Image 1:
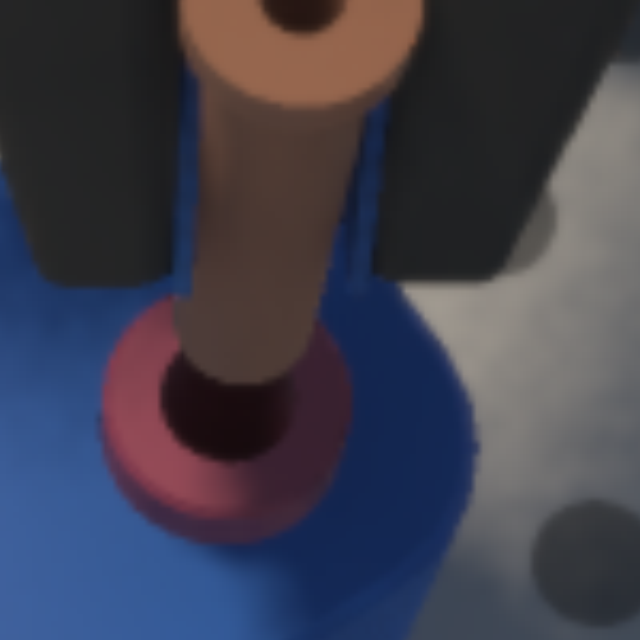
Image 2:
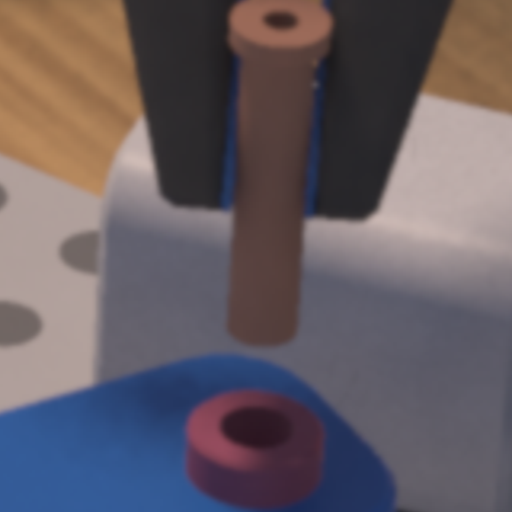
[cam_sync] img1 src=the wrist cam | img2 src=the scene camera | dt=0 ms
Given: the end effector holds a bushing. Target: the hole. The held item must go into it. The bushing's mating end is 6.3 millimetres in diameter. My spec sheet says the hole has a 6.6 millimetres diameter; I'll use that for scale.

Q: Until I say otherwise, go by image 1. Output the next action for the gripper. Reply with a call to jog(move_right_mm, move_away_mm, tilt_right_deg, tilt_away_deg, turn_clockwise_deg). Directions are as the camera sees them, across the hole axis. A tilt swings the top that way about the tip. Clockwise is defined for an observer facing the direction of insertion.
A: jog(0.0, 0.0, 0, 0, 0)
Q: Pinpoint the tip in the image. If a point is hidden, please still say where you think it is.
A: (243, 317)
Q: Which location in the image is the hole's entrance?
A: (228, 397)
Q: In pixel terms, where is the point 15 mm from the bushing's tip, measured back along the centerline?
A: (268, 180)
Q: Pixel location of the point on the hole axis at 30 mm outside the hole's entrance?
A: (279, 135)
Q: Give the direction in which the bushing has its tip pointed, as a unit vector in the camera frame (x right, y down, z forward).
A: [0.00, 0.18, 0.98]
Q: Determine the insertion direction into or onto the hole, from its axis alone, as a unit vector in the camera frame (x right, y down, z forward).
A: [0.00, 0.18, 0.98]
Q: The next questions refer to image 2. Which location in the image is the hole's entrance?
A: (256, 427)
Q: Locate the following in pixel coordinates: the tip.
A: (262, 327)
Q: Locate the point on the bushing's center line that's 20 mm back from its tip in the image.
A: (274, 131)
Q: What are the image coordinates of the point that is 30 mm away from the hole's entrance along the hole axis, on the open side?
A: (274, 138)
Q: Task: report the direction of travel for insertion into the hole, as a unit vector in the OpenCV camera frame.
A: [-0.06, 0.79, 0.61]
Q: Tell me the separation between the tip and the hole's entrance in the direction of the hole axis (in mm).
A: 11
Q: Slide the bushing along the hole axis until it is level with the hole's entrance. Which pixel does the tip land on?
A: (255, 427)
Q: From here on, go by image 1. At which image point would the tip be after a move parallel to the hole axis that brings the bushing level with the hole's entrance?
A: (227, 397)
